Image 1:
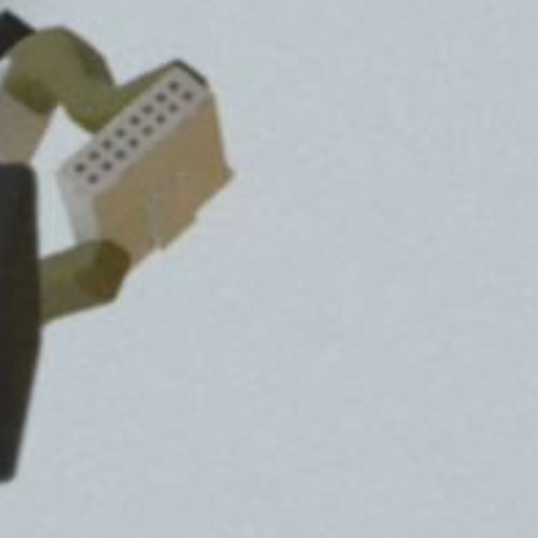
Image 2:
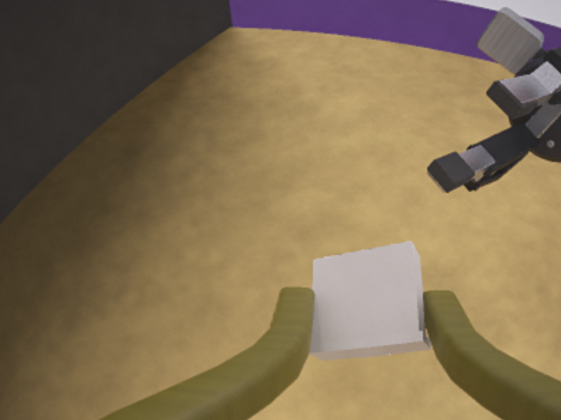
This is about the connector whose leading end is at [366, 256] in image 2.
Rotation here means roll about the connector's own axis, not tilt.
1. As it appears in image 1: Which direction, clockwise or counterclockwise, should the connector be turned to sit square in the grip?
Counterclockwise
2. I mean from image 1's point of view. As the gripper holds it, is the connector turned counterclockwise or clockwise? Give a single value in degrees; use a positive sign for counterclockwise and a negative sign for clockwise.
-24
